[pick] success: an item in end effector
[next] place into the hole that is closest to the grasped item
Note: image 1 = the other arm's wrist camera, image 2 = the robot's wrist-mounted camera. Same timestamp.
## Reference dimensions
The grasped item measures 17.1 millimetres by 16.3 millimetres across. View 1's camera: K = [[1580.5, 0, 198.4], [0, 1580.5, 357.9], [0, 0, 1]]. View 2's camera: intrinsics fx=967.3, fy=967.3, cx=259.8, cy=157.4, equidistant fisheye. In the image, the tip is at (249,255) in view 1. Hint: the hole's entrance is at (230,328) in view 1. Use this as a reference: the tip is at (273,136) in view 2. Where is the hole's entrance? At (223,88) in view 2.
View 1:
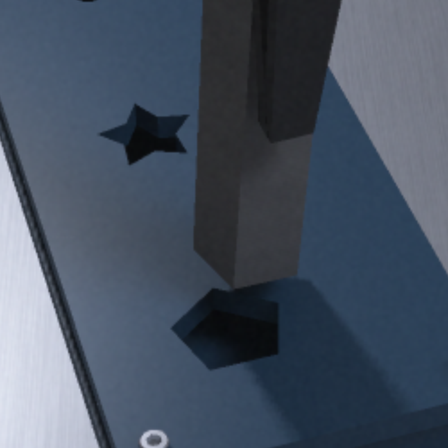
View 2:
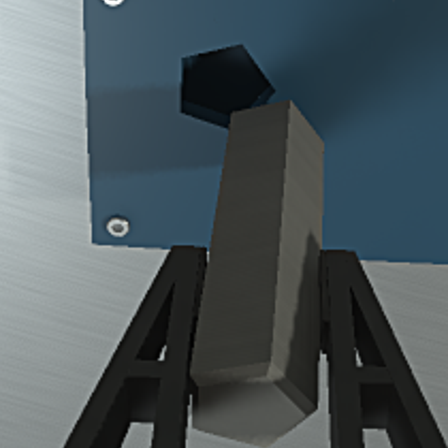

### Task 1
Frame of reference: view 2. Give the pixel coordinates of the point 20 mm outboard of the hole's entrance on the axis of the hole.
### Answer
(216,146)
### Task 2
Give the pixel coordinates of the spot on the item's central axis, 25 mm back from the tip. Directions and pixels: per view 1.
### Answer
(258,135)
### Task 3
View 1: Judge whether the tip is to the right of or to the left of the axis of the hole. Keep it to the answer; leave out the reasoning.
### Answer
Right
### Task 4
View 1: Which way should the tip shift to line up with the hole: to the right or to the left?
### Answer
Left
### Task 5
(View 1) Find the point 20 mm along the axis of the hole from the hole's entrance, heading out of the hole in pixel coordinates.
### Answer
(227,234)
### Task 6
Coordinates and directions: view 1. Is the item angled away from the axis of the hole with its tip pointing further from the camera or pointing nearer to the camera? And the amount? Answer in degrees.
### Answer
Further, 1 degree
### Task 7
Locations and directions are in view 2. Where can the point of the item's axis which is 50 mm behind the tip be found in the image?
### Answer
(253,340)
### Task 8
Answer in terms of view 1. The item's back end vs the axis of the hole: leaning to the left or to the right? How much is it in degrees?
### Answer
Right, 4 degrees
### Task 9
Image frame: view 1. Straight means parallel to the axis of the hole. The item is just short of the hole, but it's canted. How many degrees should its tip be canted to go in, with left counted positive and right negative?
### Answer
-4°
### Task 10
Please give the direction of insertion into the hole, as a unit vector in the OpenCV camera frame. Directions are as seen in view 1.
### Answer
[0.03, 0.67, 0.74]
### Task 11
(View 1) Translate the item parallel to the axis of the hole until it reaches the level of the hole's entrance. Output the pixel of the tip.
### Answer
(249,279)
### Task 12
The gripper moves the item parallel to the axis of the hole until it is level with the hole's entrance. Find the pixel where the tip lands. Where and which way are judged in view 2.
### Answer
(273,121)
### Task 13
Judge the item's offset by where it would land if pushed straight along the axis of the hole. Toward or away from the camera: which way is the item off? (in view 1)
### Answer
Away from the camera
